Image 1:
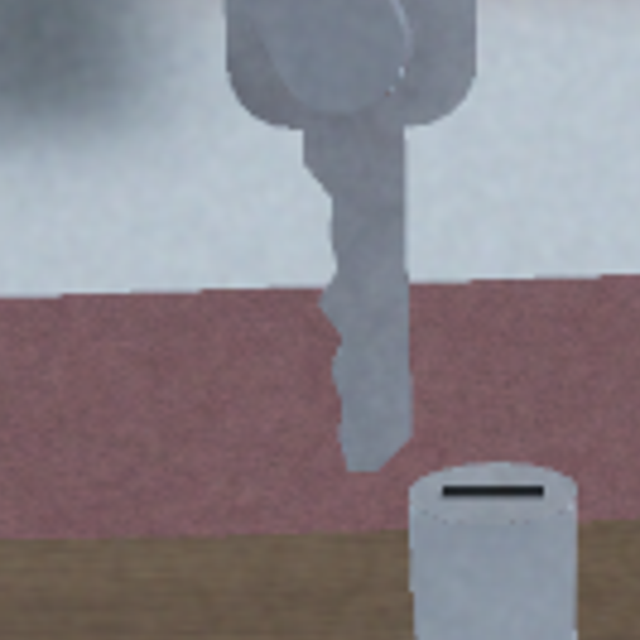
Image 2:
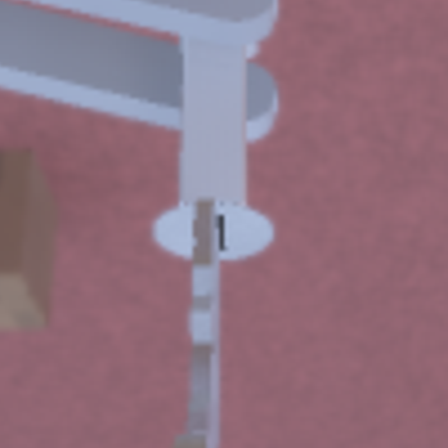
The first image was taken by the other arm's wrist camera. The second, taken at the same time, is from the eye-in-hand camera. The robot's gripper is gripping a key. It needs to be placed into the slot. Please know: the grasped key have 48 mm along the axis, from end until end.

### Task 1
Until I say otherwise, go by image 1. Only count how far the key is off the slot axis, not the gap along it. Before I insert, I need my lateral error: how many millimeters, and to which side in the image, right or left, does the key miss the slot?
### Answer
11 mm, left
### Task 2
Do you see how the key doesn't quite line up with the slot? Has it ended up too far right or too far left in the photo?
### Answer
It's ended up too far left.
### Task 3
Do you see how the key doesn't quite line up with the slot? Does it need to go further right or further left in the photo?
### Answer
It needs to go further right.
